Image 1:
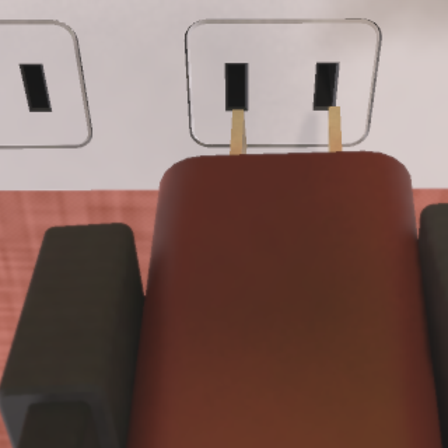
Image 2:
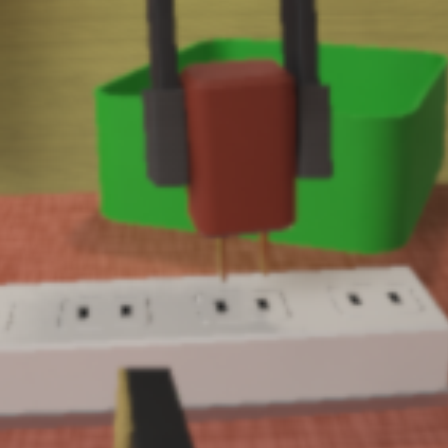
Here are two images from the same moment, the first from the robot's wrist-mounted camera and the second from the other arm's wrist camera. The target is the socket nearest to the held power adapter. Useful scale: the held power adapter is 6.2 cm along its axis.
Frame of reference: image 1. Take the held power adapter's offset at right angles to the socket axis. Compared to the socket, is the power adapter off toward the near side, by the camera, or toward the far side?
Toward the near side, 0.7 mm.
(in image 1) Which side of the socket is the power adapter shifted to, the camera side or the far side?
The camera side, 0.7 mm.
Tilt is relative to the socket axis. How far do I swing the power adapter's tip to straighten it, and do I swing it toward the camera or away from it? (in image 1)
2°, away from the camera
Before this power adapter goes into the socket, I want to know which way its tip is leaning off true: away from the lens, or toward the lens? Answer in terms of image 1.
Toward the lens
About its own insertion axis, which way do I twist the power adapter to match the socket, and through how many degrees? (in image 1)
Clockwise, through 4 degrees.
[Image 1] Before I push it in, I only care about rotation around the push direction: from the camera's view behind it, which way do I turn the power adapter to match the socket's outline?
Clockwise
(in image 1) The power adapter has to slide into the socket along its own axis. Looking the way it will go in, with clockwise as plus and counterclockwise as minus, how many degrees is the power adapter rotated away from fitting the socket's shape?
-4°
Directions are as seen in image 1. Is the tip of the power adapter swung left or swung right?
It's swung right.
